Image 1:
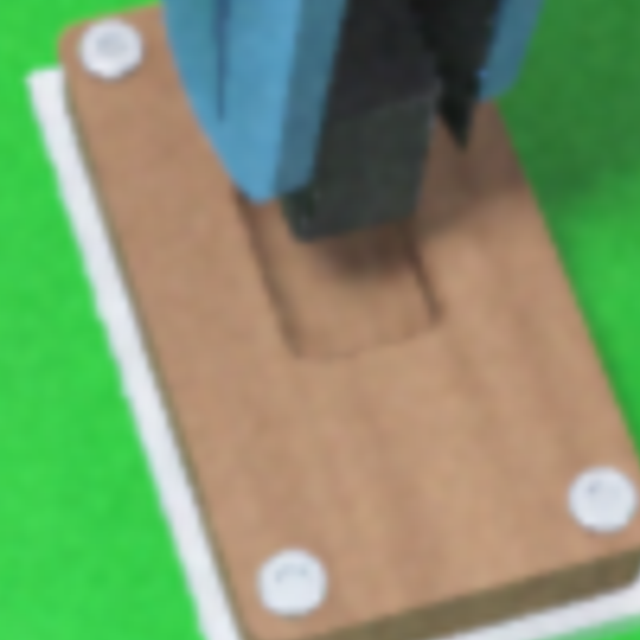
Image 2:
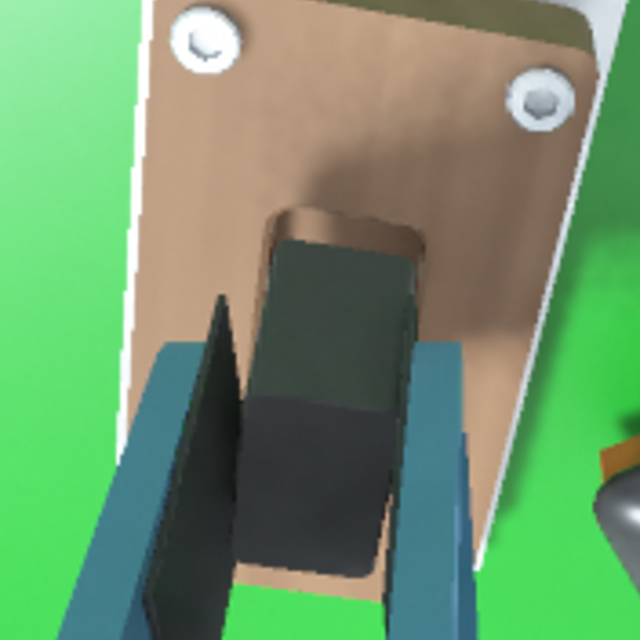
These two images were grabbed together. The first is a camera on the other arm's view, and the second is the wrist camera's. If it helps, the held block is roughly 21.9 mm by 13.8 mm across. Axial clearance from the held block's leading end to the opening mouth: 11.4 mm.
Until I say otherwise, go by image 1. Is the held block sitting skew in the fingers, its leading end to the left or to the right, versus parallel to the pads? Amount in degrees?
0 deg
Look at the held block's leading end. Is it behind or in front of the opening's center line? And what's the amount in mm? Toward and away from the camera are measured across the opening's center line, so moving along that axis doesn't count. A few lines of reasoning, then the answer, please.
Image 1: leading end at (326, 139), opening at (338, 245)
Image 2: leading end at (334, 332), opening at (337, 315)
Let g be the gap along the axis, d the offset away from image 1's camera, and s the offset to the right in image 1
s ≈ -2.1 mm
In image 1 it looks 10.5 mm out along the axis: 0.54 g + 0.84 d + 0.01 s = 10.5
In image 2 it looks 1.7 mm out along the axis: 0.56 g - 0.77 d + 0.31 s = 1.7
Solving: g = 11.4 mm, d = 5.2 mm
So: 5.2 mm behind
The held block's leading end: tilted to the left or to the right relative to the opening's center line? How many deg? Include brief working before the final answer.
Leading end at (326, 139)
20 mm back along its center line: (339, 30)
If it were straight, that would be at (334, 17)
The difference has a component of 6.1 px to the right
At about 10.43 px/mm, that's 6.1 / 10.43 = 0.6 mm
Its tail end leans asin(0.6 / 20) = 2° that way, so its leading end points to the left
So: 2 deg left
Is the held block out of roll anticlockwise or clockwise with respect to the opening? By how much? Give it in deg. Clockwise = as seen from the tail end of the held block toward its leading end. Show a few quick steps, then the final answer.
Across its leading end, its midline runs from (262, 156) to (389, 123)
Matched to the opening, that would run from (262, 156) to (389, 123)
So it's rolled about 0°
So: 0 deg
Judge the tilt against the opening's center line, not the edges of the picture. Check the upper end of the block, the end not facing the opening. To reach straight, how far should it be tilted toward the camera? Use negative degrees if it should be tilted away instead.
-4°
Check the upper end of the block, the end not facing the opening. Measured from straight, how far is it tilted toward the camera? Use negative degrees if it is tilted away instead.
4°
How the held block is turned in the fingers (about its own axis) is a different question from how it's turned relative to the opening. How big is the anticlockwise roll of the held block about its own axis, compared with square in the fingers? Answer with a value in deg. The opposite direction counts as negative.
-11
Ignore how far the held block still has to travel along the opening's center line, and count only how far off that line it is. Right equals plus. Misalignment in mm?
-2.1 mm
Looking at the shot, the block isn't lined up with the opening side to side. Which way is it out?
Left
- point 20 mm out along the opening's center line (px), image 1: (346, 134)
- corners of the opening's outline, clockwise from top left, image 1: (231, 170), (376, 133), (447, 322), (298, 361)
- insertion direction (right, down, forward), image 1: [0.00, 0.36, 0.93]
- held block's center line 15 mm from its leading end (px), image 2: (320, 432)
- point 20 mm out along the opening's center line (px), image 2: (321, 426)
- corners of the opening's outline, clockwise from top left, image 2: (274, 207), (429, 232), (393, 413), (251, 392)
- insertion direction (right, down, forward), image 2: [-0.01, -0.57, 0.82]
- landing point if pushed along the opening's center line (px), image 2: (343, 273)
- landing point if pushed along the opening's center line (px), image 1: (322, 202)
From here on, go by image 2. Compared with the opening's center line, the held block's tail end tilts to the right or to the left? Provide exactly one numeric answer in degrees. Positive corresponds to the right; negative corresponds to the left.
0
